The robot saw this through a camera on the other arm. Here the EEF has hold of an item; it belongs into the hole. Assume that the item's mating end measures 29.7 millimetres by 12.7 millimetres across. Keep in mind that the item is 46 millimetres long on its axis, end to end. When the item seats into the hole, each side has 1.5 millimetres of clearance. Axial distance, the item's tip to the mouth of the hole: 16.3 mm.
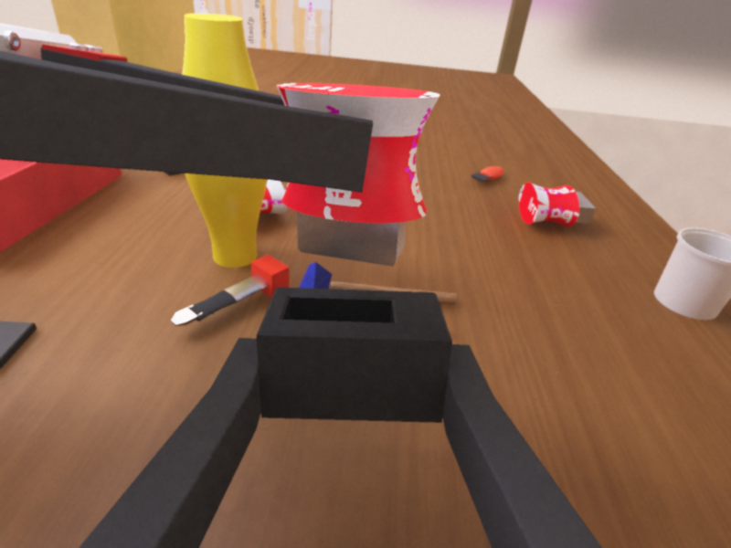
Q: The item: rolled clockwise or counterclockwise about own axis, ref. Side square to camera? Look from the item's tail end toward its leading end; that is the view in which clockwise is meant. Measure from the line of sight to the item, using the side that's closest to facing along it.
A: clockwise

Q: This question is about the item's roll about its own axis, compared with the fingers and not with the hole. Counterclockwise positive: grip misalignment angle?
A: -15°

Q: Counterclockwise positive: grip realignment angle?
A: +15°

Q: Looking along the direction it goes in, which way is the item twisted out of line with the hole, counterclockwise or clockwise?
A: It's twisted 15° clockwise out of line.

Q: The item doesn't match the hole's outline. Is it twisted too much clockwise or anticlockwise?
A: clockwise

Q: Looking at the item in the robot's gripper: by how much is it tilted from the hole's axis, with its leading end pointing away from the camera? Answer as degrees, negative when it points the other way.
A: 4

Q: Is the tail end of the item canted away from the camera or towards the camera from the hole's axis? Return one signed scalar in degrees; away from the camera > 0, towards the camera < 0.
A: -4

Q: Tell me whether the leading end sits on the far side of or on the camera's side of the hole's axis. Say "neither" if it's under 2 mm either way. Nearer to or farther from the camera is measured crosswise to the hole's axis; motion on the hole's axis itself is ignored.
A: far side

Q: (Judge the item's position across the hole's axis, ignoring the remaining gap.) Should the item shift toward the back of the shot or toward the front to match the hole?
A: Toward the front

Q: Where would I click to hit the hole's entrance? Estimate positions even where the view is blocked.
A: (339, 307)

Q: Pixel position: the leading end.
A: (351, 251)

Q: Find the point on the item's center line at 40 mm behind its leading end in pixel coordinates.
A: (355, 112)

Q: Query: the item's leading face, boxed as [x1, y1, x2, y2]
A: [300, 237, 401, 266]

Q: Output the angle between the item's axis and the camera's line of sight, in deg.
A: 66 degrees

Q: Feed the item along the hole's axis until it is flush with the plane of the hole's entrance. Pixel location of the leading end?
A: (350, 299)
